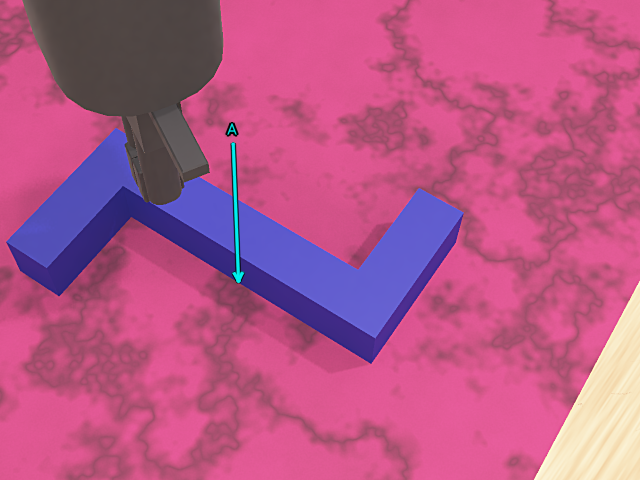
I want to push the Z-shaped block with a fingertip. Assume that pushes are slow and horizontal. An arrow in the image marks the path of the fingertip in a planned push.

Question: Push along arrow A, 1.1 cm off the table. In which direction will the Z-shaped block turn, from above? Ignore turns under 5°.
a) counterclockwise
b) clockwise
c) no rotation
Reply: a

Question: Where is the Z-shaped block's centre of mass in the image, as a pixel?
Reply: (239, 242)
